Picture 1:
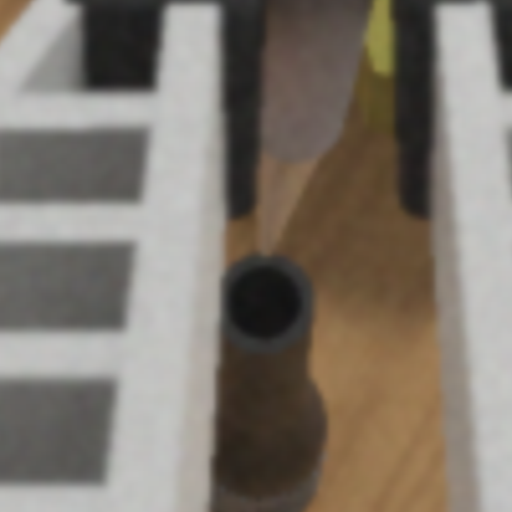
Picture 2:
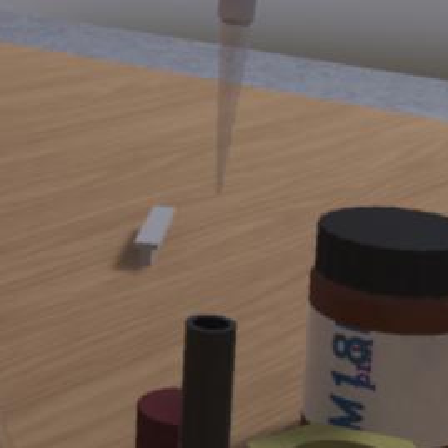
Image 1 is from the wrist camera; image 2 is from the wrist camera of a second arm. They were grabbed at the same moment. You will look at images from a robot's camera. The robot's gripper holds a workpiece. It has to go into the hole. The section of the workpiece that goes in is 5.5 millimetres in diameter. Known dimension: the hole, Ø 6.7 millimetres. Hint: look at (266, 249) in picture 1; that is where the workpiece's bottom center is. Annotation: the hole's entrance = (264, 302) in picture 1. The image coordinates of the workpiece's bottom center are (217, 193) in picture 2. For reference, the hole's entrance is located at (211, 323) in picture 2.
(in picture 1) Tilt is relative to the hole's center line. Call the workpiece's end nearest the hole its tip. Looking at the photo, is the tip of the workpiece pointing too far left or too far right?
It's pointing too far left.
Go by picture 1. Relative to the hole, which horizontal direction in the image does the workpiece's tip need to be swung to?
Right
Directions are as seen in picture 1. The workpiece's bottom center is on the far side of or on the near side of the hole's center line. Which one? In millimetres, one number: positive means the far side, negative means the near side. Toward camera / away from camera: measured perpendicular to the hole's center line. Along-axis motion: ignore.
-2.6
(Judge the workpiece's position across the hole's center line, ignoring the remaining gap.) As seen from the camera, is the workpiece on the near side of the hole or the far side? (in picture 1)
near
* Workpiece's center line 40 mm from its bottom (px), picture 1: (303, 66)
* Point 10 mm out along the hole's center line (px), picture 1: (265, 270)
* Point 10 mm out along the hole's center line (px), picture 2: (214, 269)
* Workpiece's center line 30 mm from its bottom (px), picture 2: (236, 23)
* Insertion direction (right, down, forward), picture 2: [-0.04, 0.99, 0.15]
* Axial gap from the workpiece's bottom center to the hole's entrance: 24.5 mm
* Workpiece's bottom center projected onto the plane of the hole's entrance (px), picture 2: (210, 328)
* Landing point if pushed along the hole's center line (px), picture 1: (263, 331)
